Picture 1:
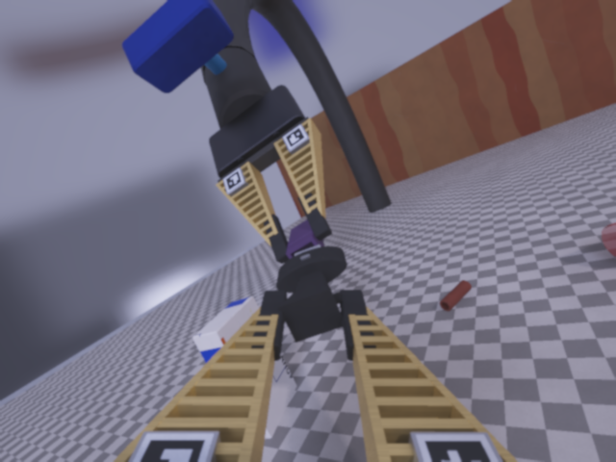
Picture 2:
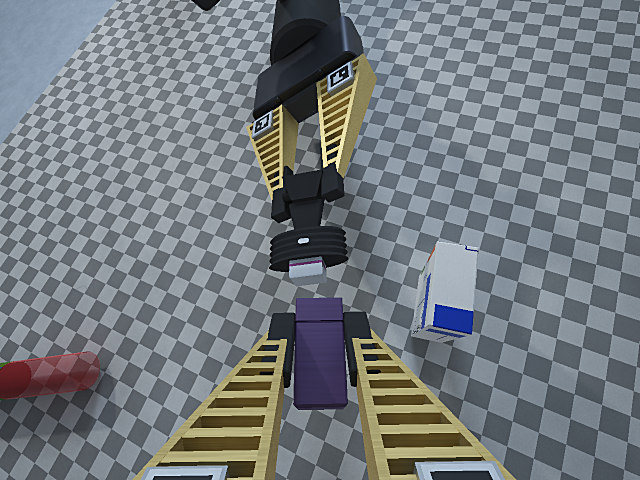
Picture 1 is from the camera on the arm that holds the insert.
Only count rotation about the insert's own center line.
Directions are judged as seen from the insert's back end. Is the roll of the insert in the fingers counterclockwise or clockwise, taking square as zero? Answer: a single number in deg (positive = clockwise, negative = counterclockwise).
-21
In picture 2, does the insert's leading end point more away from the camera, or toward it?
toward
